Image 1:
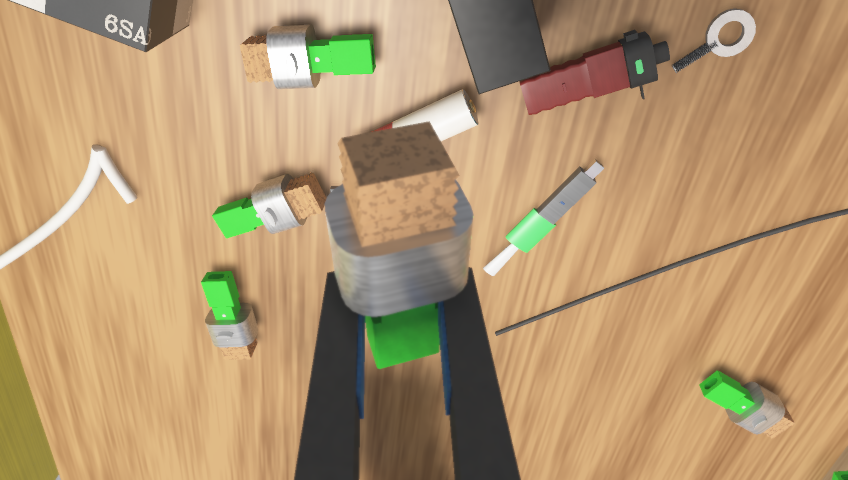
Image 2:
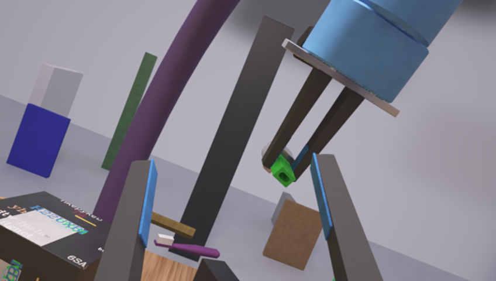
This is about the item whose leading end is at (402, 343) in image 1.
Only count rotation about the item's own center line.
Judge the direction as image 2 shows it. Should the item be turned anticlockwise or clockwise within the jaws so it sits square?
Anticlockwise
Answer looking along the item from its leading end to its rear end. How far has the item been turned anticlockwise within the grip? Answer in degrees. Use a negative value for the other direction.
-14.8
